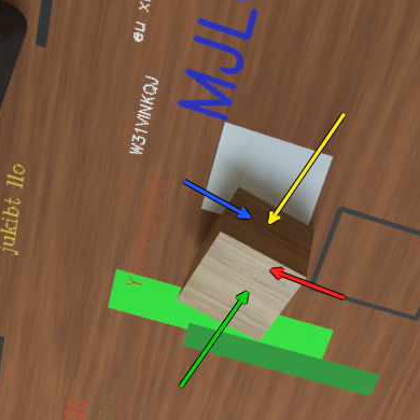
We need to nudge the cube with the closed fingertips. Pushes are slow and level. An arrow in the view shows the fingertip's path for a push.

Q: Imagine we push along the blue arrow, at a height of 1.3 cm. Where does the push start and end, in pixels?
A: From (184, 181) to (248, 216)

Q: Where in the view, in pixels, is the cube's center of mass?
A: (248, 262)

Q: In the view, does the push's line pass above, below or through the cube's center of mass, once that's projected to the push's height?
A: Above it

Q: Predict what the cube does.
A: It slides, and turns clockwise by about 30° (seen from above).
